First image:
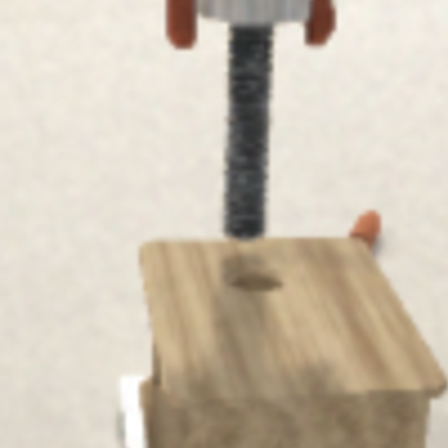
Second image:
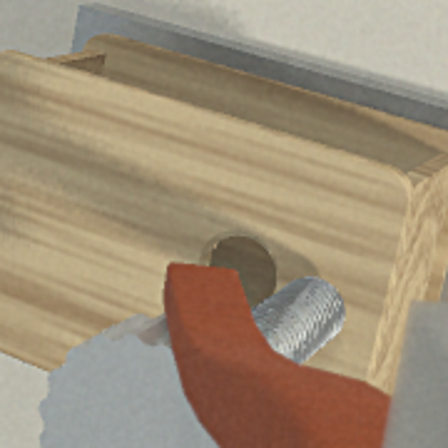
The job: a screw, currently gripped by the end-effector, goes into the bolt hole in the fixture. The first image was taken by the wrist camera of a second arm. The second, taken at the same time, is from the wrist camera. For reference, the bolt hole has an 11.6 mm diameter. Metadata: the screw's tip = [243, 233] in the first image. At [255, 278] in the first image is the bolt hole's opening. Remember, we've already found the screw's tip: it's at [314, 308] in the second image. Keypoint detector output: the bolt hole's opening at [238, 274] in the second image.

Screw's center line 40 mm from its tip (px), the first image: [250, 49]
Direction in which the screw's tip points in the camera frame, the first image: [-0.04, 0.93, 0.36]
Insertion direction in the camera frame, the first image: [-0.04, 0.93, 0.36]
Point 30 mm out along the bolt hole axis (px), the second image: [148, 327]
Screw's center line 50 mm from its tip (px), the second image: [160, 421]
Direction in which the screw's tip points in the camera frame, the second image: [0.47, -0.11, 0.88]
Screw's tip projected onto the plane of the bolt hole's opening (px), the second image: [324, 300]
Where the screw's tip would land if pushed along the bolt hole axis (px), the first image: [243, 252]
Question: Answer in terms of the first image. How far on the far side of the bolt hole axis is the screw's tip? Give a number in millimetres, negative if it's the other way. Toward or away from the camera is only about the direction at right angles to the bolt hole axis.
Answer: 13.6
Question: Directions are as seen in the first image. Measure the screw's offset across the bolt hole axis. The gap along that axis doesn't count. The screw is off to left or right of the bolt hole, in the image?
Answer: Left
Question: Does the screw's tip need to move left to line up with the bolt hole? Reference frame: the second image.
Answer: Yes
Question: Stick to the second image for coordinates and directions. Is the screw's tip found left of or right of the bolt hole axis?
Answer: Right
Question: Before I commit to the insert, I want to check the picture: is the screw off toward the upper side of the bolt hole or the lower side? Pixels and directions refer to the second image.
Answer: It's off toward the lower side in the picture.
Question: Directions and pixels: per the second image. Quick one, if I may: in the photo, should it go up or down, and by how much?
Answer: Up, 2.2 mm
